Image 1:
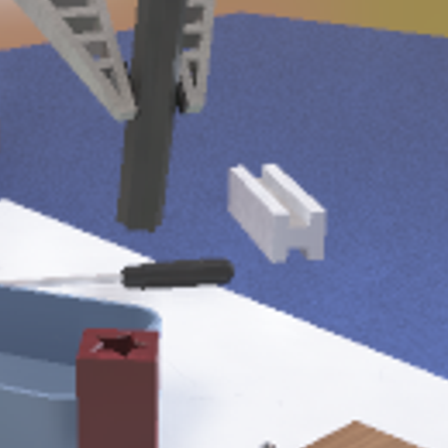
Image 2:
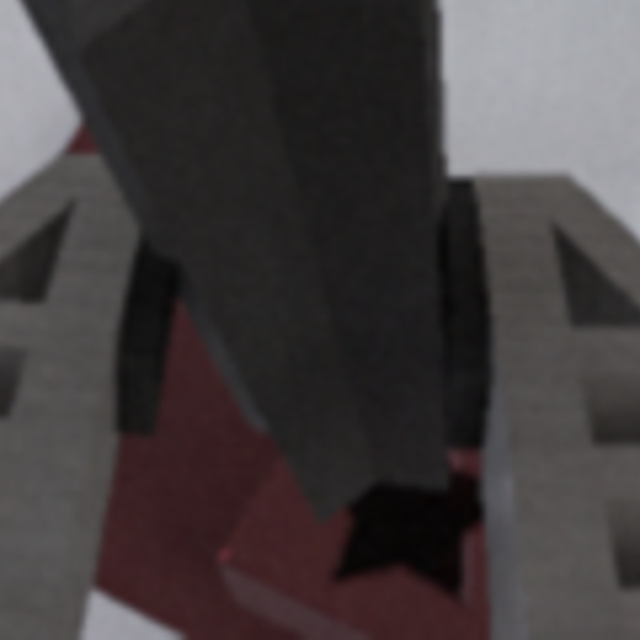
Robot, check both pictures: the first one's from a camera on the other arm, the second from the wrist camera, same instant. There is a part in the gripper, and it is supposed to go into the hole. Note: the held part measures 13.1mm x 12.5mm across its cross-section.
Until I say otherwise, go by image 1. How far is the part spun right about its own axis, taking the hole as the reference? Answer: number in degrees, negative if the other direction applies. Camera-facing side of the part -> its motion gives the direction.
25
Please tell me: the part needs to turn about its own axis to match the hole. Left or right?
Left
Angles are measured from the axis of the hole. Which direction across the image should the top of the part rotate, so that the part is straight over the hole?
Left
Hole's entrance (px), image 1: [119, 343]
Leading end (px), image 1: [139, 225]
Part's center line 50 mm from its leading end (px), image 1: [158, 50]
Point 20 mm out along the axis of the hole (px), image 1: [119, 281]
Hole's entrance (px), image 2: [412, 508]
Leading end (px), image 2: [359, 426]
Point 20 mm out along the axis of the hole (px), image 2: [430, 480]
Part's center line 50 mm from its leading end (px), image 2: [296, 197]
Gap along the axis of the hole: 36.8 mm
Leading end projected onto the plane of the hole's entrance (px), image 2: [343, 488]
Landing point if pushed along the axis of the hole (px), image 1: [138, 343]
